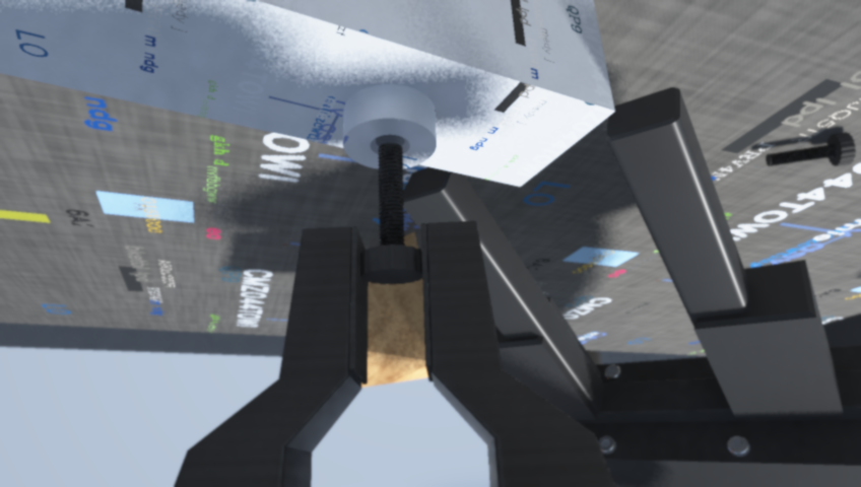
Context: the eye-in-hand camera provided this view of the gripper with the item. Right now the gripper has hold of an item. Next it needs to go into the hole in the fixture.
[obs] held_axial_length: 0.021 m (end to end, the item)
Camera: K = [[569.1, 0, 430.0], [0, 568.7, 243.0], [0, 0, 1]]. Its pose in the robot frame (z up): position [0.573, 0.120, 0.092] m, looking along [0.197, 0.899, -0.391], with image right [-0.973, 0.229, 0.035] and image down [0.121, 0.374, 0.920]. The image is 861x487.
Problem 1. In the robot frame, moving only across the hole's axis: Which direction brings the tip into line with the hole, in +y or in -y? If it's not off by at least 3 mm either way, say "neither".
neither

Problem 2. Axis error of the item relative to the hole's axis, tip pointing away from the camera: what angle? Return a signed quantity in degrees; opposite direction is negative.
-5.3

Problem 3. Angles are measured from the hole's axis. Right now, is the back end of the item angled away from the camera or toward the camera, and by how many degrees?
Away from the camera, 5.3 degrees

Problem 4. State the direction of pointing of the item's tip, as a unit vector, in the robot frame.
[-0.02, -0.09, -1.00]

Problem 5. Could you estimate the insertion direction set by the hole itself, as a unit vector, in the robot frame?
[0.00, 0.00, -1.00]

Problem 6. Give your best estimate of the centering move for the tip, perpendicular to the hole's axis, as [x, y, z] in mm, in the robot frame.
[0.0, -0.1, 0.0]
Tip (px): (390, 147)
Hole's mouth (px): (390, 145)
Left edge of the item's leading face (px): (377, 147)
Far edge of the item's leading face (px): (390, 153)
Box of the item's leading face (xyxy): [377, 141, 402, 153]
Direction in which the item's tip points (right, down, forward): [-0.04, -0.95, 0.30]
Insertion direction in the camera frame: [-0.03, -0.92, 0.39]

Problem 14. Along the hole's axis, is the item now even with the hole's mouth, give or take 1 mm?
Yes
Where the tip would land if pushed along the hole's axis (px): (390, 146)
